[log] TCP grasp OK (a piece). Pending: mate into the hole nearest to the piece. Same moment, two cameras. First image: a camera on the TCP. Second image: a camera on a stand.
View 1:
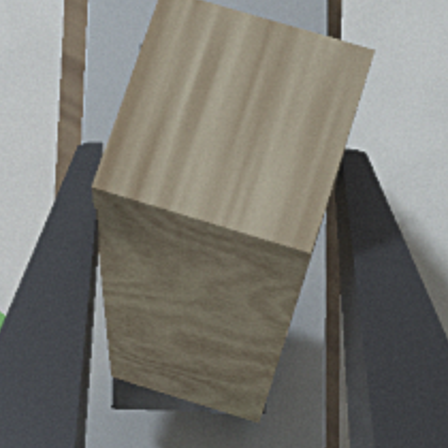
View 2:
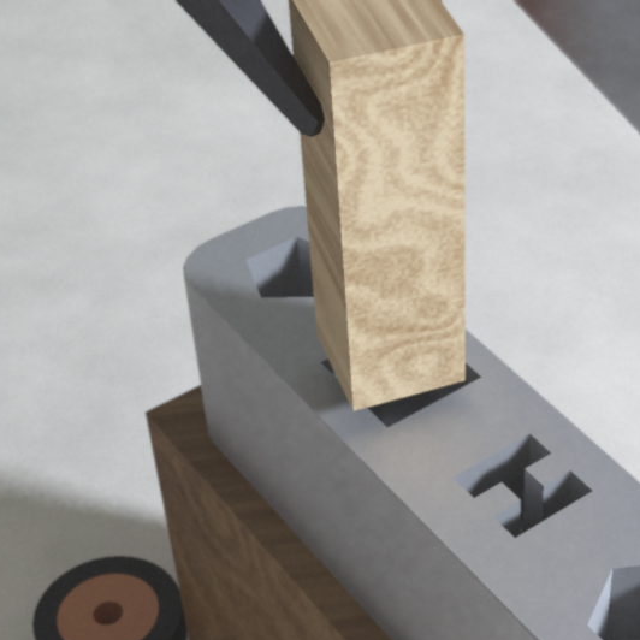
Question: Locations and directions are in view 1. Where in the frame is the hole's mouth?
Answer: [190, 337]
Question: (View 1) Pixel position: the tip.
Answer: [207, 328]
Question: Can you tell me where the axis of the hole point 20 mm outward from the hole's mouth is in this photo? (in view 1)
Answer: [193, 298]
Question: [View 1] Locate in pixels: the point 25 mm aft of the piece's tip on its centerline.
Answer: [214, 276]
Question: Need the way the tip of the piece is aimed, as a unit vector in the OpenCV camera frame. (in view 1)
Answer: [0.04, 0.24, 0.97]
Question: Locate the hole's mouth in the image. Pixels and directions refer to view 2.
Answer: [400, 369]
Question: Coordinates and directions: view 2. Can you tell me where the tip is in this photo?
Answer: [390, 357]
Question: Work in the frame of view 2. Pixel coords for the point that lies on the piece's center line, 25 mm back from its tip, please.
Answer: [385, 258]
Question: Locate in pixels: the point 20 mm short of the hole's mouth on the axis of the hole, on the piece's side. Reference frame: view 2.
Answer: [397, 293]
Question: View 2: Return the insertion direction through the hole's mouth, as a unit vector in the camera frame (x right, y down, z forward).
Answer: [-0.02, 0.73, 0.69]
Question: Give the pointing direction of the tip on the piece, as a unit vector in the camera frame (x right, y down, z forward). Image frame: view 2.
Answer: [-0.02, 0.73, 0.69]
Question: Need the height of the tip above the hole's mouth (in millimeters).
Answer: 5 mm
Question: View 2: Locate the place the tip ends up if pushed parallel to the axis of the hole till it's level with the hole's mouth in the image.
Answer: [390, 375]
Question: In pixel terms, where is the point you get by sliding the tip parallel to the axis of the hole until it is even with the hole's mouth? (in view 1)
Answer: [206, 337]
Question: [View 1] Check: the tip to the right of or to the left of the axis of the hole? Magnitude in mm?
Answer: Right, 2 mm
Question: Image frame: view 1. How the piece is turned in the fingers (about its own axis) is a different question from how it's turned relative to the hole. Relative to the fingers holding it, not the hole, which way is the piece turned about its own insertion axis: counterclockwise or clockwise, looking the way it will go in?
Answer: Clockwise
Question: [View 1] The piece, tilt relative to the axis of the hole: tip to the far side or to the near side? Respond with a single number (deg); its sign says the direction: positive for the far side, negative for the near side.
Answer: 0
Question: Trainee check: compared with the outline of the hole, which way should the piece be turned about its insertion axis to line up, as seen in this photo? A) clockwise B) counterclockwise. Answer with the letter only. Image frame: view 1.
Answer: B
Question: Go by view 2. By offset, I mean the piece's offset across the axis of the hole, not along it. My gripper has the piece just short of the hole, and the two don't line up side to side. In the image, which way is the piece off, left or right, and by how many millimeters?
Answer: Left, 2 mm
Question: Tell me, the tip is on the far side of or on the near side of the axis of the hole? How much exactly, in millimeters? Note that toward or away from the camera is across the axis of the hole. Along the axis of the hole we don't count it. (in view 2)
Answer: Near side, 1 mm
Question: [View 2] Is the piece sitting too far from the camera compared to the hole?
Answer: No
